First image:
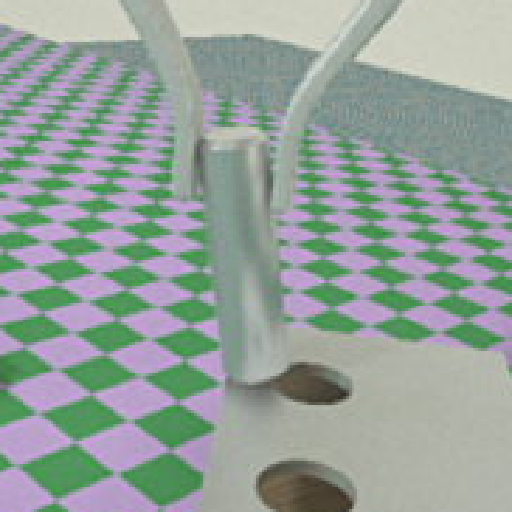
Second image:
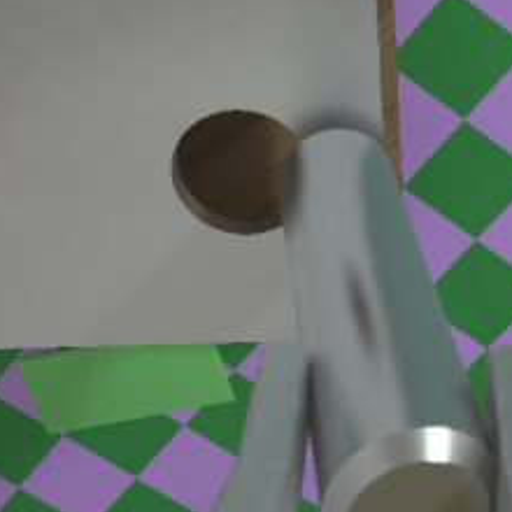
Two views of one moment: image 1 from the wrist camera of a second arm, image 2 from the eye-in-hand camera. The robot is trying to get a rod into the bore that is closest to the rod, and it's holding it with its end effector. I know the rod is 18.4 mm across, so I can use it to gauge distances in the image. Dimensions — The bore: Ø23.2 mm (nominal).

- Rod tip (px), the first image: (256, 371)
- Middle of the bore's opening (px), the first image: (311, 382)
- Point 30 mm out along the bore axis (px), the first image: (324, 281)
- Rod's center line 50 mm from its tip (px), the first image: (238, 196)
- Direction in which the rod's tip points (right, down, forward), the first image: [0.09, 0.95, 0.31]
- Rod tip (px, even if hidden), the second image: (334, 174)
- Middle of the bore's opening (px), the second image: (241, 173)
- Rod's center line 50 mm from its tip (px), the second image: (388, 396)
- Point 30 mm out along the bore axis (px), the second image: (205, 287)
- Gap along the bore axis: 0.15 cm
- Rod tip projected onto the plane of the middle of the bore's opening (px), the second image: (334, 169)
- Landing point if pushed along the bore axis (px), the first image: (256, 376)
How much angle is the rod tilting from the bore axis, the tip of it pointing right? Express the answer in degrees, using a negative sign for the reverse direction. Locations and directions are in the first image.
11.1
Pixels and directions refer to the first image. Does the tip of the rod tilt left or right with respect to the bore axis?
Right
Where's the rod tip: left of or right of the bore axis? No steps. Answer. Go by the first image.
Left
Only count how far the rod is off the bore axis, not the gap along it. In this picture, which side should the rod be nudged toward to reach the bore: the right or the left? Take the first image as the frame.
It should be nudged toward the right.
